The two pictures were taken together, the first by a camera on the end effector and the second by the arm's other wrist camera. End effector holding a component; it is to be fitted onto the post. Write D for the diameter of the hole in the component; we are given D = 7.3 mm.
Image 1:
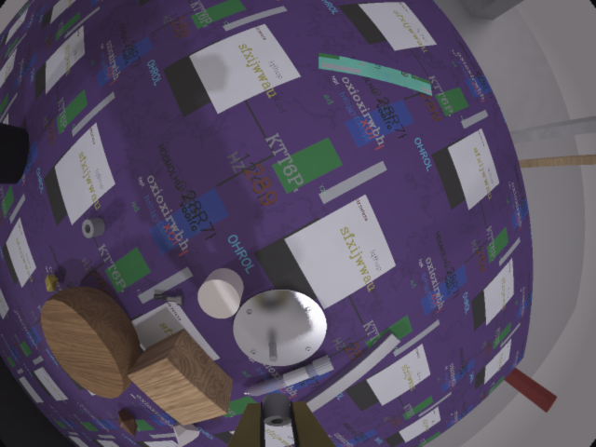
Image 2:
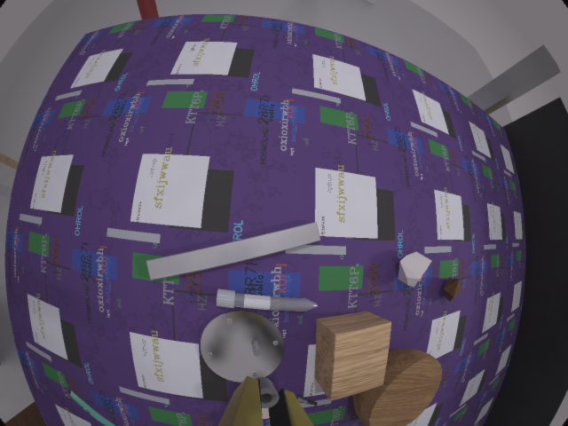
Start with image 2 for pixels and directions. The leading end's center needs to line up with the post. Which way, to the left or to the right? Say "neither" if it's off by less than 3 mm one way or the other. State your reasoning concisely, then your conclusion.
Leading end at (260, 386), post at (257, 353)
Gap along the axis ≈ 45.0 mm
Pushed straight on, it lands at (255, 356)
Its miss has a component of 2.6 px to the left
Scale that way ≈ 1.22 px/mm
Offset = 2.6 / 1.22 = 2.1 mm
So: neither

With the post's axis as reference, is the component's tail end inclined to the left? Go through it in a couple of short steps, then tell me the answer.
Leading end at (260, 386)
10 mm back along its center line: (263, 393)
If it were straight, that would be at (262, 395)
The difference has a component of 1.6 px to the right
At about 1.67 px/mm, that's 1.6 / 1.67 = 1.0 mm
Its tail end leans asin(1.0 / 10) = 6° that way, so its leading end points to the left
So: No

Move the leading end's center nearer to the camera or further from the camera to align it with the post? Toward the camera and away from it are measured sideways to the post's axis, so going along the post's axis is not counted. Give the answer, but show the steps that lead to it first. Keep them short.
Image 2: leading end at (260, 386), post at (257, 353)
Image 1: leading end at (276, 399), post at (273, 358)
Let g be the gap along the axis, d the offset away from image 2's camera, and s the offset to the right in image 2
s ≈ -2.1 mm
In image 2 it looks 23.4 mm out along the axis: 0.47 g + 0.88 d + 0.01 s = 23.4
In image 1 it looks 26.1 mm out along the axis: 0.64 g - 0.61 d + 0.47 s = 26.1
Solving: g = 44.9 mm, d = 2.7 mm
So: Nearer
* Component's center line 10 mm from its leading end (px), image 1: (277, 412)
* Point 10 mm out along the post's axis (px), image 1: (273, 367)
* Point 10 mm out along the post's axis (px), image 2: (258, 358)
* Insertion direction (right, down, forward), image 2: [-0.20, 0.16, 0.97]
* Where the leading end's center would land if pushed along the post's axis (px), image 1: (273, 355)
